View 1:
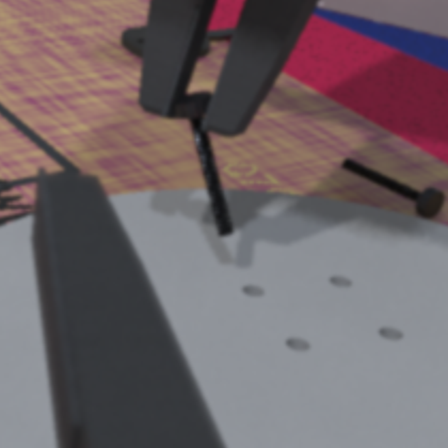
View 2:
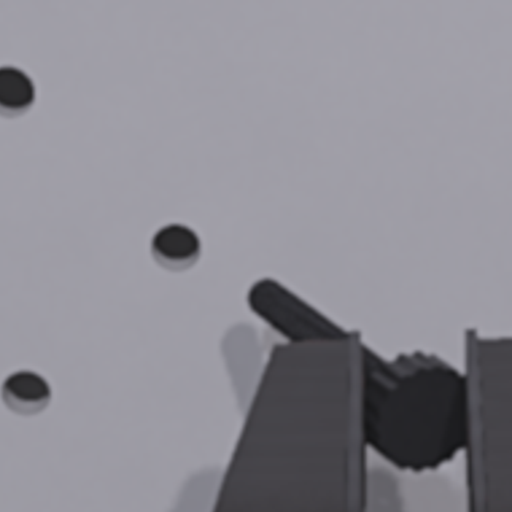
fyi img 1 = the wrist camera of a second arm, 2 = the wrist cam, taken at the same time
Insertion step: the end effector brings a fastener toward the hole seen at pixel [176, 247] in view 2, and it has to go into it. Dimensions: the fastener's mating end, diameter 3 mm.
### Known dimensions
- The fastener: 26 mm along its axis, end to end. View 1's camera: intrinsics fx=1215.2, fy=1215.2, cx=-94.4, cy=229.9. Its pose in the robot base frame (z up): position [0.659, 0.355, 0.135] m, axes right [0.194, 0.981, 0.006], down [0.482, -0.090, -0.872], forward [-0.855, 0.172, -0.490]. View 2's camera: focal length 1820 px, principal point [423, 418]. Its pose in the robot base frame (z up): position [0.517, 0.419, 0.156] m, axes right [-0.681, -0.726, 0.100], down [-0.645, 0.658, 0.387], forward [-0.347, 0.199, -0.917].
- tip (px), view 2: [264, 296]
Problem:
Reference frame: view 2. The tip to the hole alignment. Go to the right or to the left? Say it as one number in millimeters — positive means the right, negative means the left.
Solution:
-7
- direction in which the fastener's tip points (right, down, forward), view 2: [-0.46, -0.35, 0.82]
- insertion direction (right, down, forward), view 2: [-0.10, -0.39, 0.92]
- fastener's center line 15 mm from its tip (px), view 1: [206, 156]
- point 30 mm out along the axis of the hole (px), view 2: [164, 392]
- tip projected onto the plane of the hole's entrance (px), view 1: [219, 278]
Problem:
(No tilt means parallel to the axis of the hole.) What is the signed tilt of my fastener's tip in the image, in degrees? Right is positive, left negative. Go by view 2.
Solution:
-22°
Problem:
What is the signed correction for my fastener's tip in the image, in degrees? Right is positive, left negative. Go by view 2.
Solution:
22°
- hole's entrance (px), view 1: [253, 290]
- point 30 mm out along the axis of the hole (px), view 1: [279, 139]
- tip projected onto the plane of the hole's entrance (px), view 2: [262, 257]
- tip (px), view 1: [226, 233]
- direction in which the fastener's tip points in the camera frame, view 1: [0.31, 0.91, 0.28]
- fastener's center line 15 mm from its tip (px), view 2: [352, 362]
